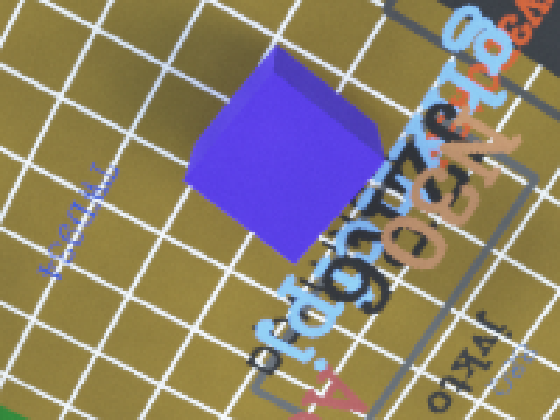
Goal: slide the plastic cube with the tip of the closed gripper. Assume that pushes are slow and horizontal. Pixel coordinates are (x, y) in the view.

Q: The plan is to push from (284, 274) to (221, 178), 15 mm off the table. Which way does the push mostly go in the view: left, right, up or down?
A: up

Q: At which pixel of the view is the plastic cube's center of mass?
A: (285, 150)

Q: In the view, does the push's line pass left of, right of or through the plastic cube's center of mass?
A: Left of it

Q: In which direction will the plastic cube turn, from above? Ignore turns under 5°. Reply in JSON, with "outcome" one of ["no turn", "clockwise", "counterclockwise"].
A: {"outcome": "clockwise"}
